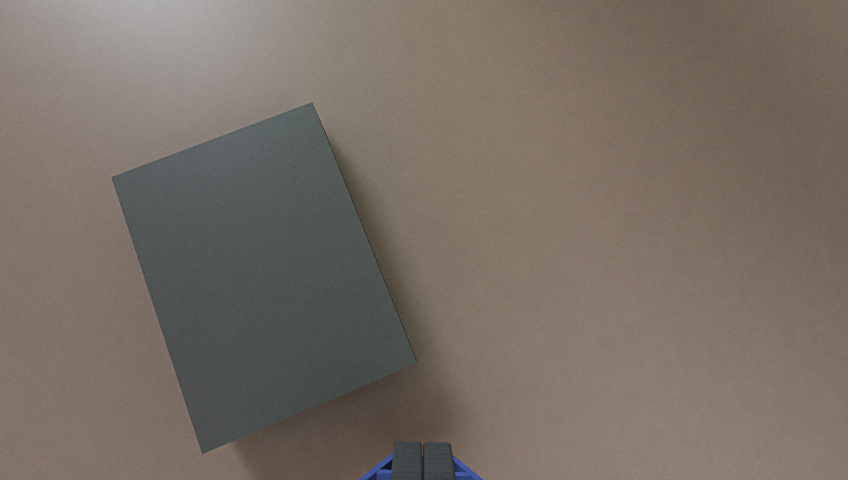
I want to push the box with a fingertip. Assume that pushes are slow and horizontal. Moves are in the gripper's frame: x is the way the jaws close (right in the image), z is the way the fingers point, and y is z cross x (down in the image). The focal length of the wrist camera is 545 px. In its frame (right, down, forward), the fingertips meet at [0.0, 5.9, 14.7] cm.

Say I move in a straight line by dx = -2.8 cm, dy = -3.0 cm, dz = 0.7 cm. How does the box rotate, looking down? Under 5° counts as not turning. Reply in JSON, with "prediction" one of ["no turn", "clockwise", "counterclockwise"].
{"prediction": "no turn"}
